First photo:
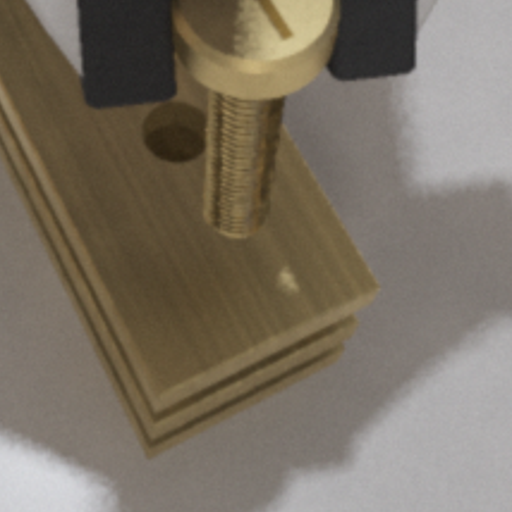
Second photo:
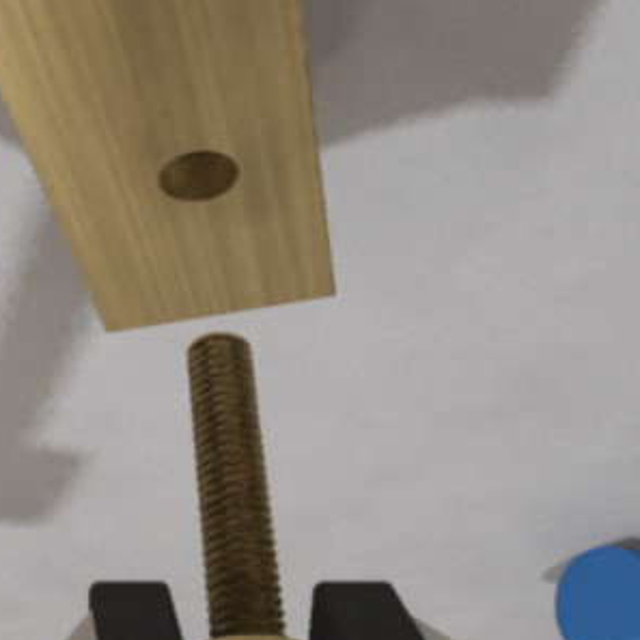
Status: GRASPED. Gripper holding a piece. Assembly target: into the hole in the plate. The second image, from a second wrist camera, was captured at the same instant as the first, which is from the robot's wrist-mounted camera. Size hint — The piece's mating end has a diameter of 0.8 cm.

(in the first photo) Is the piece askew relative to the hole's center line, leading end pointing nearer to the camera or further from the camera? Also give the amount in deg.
nearer, 2°

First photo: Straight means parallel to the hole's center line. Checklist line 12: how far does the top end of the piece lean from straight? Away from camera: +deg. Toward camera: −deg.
2°

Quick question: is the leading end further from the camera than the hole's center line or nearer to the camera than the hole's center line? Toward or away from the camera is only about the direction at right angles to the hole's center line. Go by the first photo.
nearer

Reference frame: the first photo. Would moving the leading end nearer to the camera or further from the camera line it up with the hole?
further

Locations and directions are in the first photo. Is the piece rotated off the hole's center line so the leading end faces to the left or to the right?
right

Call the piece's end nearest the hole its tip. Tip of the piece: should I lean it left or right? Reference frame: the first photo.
Left.
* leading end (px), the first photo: (235, 209)
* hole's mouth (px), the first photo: (176, 131)
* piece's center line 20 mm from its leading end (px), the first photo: (243, 125)
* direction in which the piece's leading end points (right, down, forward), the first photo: [-0.09, 0.53, 0.85]
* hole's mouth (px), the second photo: (198, 177)
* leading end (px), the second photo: (218, 348)
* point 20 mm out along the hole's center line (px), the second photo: (219, 323)
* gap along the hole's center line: 12.7 mm
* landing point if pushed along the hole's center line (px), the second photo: (206, 263)
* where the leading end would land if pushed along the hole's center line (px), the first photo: (226, 248)
